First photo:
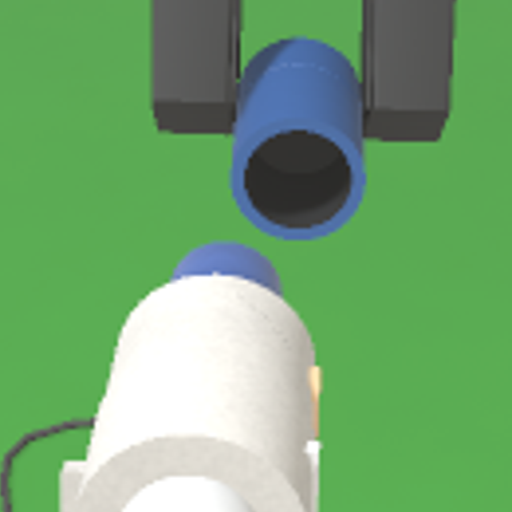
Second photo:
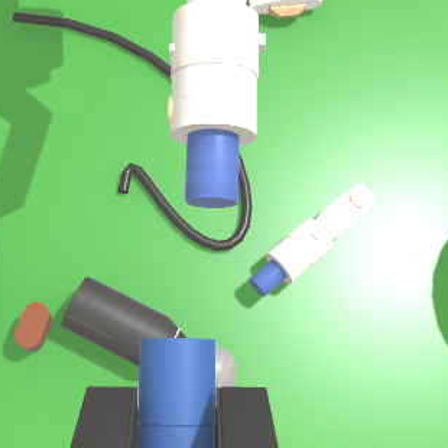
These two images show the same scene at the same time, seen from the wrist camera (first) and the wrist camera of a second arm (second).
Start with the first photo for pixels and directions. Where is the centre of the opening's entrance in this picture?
(298, 179)

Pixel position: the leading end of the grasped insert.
(226, 290)

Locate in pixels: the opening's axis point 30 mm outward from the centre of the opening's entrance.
(296, 306)

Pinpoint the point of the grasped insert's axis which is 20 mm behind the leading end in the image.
(211, 392)

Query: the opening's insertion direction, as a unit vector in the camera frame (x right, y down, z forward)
[0.04, -0.31, 0.95]

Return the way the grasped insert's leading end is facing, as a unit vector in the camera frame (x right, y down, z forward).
[0.07, -0.31, 0.95]

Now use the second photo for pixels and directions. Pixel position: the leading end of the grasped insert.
(211, 202)

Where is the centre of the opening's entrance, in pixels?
(177, 339)

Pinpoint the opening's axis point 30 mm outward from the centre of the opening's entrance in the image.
(178, 196)

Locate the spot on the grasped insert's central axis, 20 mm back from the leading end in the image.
(213, 114)

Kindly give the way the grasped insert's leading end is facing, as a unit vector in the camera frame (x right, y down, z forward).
[-0.03, 0.96, -0.29]

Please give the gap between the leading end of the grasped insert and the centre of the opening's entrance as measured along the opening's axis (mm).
28.4

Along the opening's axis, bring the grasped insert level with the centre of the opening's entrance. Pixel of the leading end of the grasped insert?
(212, 339)

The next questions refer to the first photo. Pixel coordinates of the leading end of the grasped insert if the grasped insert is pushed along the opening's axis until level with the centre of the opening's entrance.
(235, 172)

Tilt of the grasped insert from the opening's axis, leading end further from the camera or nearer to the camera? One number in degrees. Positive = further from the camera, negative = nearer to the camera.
0

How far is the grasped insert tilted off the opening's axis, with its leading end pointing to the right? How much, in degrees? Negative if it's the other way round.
2

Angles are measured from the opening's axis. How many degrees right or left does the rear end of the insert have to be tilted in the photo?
2° right.

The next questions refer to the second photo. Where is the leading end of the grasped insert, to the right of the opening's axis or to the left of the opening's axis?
Right
